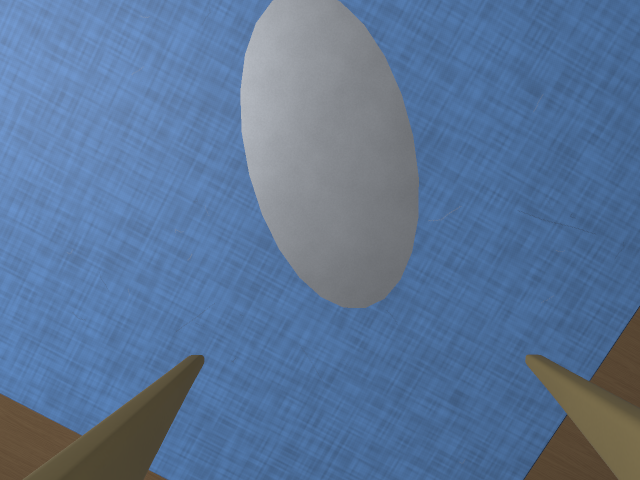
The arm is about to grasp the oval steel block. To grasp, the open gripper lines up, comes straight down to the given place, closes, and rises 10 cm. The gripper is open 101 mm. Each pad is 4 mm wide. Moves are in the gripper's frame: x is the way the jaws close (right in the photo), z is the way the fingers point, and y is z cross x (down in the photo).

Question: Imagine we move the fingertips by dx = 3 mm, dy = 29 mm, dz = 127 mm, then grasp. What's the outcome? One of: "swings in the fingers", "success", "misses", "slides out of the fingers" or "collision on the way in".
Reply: misses
